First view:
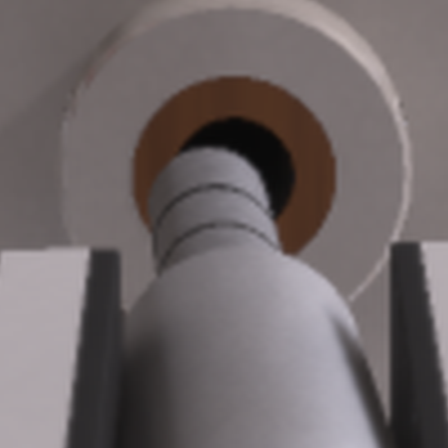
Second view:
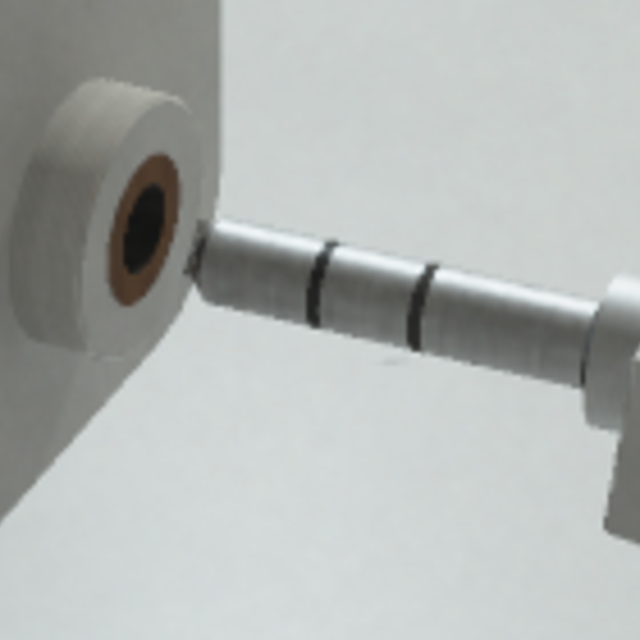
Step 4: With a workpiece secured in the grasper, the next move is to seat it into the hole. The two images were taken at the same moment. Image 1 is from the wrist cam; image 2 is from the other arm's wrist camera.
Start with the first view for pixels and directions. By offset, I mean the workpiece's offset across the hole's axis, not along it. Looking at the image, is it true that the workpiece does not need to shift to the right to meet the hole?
No
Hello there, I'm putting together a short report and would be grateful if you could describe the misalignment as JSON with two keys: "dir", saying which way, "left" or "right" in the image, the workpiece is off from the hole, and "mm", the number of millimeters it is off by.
{"dir": "left", "mm": 1.5}
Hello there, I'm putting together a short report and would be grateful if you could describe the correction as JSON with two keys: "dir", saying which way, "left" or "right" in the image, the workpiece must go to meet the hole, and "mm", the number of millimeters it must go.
{"dir": "right", "mm": 1.5}
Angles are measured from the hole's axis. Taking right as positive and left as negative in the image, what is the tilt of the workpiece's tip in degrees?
-3°
